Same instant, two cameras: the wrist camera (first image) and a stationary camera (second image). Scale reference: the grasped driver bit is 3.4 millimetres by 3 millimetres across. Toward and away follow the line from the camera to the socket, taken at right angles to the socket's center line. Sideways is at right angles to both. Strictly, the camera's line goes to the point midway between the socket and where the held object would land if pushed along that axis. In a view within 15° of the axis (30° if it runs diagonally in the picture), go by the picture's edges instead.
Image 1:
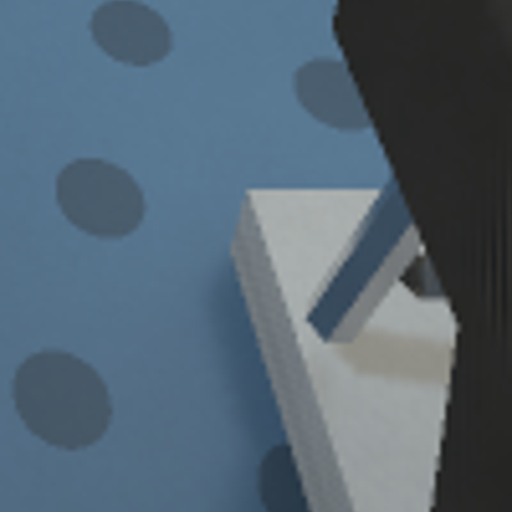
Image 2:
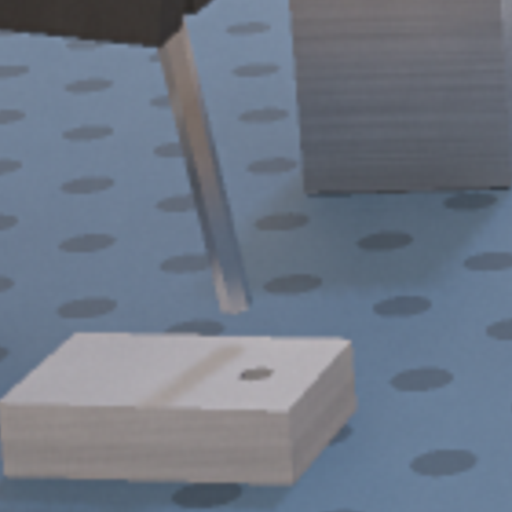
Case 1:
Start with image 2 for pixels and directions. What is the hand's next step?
Swing the grasped driver bit's top 8° right, pivoting on its lower end. Move the grasped driver bit 1.4 mm right and 10.4 mm towards the camera. Then push it straight in.
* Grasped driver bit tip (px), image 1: [329, 320]
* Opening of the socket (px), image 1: [424, 276]
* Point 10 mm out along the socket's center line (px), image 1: [457, 194]
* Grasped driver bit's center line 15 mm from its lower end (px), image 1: [401, 219]
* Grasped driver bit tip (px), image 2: [237, 308]
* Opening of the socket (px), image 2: [256, 374]
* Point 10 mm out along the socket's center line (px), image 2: [249, 285]
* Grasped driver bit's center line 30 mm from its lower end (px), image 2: [174, 48]
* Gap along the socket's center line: 3.7 mm
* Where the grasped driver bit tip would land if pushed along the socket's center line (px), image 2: [240, 340]
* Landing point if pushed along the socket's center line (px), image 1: [319, 350]
